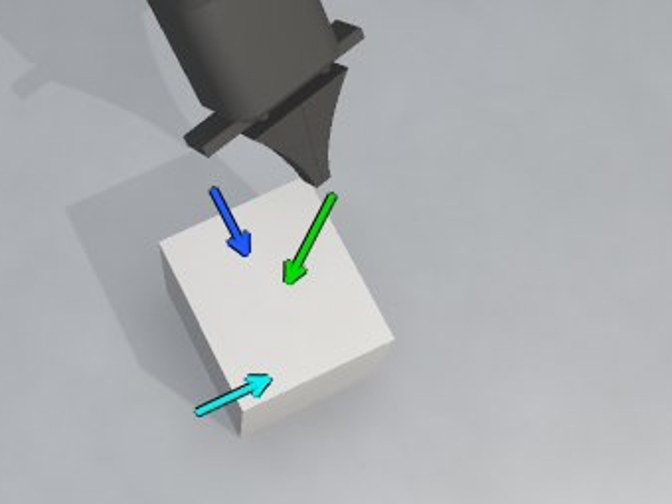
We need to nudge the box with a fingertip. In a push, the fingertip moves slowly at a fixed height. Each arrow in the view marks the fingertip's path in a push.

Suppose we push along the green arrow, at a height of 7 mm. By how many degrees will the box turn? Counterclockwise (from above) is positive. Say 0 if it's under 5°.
8
